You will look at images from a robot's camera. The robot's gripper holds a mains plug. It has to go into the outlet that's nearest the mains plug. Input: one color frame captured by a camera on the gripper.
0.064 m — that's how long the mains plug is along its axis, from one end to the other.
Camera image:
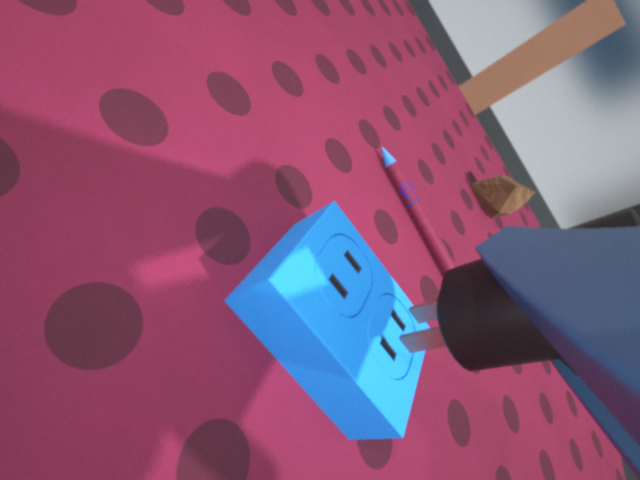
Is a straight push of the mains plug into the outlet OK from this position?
Yes. It's lined up and straight, so push it straight in.
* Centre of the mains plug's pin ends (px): (408, 329)
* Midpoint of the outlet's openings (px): (393, 334)
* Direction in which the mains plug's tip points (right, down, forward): [-0.69, 0.36, 0.63]
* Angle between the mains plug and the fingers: 59°
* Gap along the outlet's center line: 6.2 mm
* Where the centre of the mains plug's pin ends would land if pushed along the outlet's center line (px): (392, 333)
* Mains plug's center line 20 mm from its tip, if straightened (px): (468, 314)
